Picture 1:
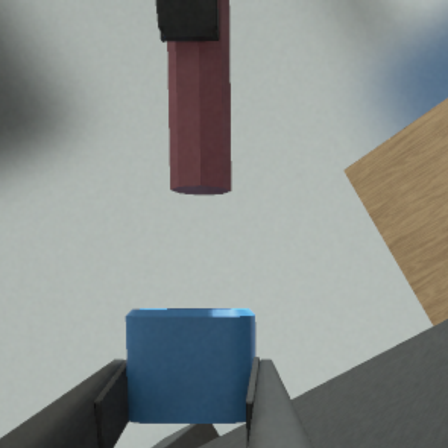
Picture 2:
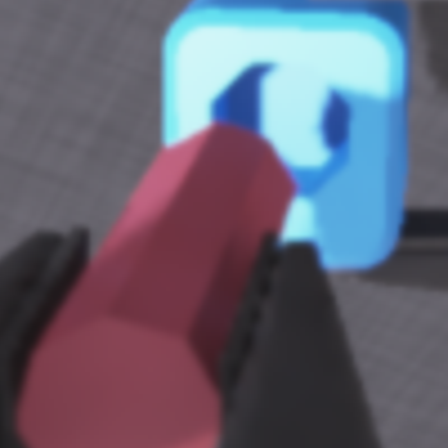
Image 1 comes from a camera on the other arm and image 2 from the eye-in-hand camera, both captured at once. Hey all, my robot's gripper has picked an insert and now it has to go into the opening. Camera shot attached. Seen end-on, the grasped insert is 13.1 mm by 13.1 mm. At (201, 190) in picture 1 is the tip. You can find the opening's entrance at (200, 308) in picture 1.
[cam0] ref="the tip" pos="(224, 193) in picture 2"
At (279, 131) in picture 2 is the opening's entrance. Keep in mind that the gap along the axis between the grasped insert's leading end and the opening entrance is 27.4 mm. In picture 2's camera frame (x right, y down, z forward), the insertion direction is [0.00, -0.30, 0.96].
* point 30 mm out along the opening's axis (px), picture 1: (198, 177)
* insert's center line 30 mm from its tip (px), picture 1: (199, 56)
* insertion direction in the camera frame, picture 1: [0.00, 0.99, 0.11]
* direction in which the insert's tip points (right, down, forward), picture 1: [0.00, 0.99, 0.11]
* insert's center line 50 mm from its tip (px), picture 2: (139, 374)
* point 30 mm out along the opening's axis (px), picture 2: (249, 204)
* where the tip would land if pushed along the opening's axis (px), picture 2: (255, 127)
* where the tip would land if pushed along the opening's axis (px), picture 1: (202, 308)

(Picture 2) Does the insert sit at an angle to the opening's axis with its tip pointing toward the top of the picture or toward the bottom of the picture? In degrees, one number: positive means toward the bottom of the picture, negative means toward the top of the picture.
0

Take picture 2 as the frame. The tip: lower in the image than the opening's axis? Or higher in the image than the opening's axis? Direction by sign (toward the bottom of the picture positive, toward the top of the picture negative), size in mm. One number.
-0.4

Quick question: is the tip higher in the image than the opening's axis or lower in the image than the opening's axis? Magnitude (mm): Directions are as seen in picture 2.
higher, 0.4 mm

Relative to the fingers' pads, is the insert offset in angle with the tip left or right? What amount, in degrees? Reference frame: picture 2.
0 degrees

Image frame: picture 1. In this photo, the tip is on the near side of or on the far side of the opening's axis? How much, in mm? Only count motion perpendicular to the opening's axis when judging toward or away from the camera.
far side, 2.6 mm

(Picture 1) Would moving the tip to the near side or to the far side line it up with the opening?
near side
